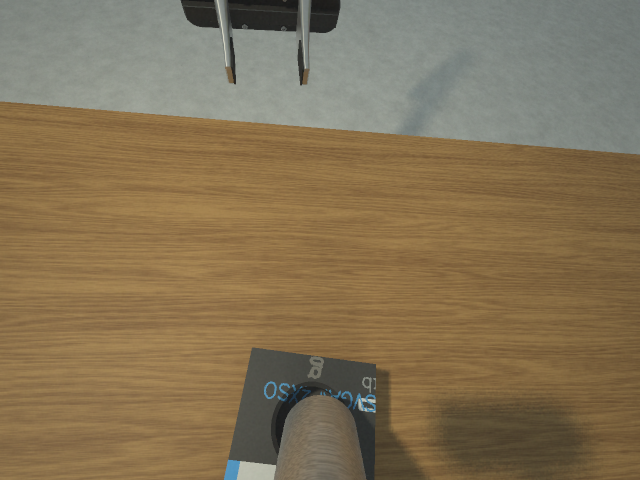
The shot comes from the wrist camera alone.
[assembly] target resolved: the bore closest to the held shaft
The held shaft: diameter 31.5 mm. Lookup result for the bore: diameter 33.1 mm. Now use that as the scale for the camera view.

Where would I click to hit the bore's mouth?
(311, 425)

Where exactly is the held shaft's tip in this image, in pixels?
(319, 428)

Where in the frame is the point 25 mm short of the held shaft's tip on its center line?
(319, 471)

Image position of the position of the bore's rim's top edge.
(311, 386)

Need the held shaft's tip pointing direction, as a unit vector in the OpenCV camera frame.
[0.00, 0.00, 1.00]

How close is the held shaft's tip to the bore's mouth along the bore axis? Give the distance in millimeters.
Hard to tell from nearly end-on: probably 0 to 16 mm. A look from the side would help.

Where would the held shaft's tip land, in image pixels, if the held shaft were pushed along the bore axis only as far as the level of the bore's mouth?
(317, 427)

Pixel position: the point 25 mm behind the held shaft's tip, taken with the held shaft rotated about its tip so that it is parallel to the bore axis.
(328, 431)

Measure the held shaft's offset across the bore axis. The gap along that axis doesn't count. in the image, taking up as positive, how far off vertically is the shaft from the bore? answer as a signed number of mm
-1 mm

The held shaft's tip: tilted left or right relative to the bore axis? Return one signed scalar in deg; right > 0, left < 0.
6

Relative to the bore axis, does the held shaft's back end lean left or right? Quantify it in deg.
Left, 6°

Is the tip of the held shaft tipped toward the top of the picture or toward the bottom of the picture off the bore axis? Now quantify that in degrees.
Up, 30°
